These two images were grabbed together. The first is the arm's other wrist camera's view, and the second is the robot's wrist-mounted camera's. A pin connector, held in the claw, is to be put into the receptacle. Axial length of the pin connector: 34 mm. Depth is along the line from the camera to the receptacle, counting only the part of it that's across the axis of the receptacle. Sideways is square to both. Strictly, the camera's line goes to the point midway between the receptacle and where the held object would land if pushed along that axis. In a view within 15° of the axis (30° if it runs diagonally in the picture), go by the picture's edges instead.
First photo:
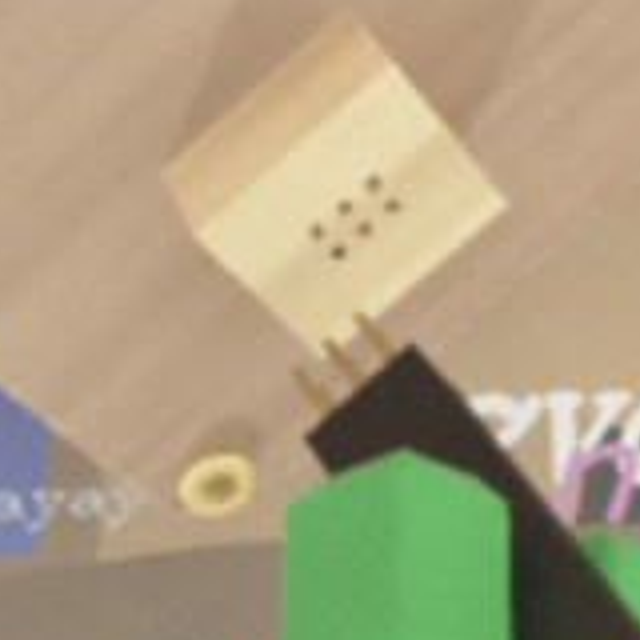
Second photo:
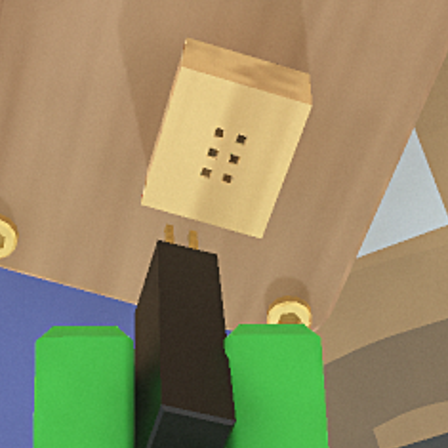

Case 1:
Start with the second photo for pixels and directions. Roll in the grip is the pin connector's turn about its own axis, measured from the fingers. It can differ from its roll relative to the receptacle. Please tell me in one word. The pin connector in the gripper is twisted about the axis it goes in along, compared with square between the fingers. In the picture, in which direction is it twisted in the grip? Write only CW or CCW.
CW

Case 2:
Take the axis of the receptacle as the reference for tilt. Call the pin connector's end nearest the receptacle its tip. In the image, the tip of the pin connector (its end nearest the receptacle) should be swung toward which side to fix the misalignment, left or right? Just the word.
right

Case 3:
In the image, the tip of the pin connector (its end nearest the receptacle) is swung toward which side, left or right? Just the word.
left

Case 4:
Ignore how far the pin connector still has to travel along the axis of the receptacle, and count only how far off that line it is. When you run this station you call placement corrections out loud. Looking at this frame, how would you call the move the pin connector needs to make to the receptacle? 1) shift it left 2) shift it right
2

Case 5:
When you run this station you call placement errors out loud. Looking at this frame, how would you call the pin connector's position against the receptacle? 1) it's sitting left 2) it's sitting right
1

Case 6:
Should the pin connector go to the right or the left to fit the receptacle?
It should go to the right.

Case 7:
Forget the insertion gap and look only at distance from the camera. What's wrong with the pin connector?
Too far from the camera.

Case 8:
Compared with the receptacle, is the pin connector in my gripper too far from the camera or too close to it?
It's too far from the camera.

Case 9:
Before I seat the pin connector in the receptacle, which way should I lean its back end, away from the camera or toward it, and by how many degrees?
Away from the camera, by 2 degrees.
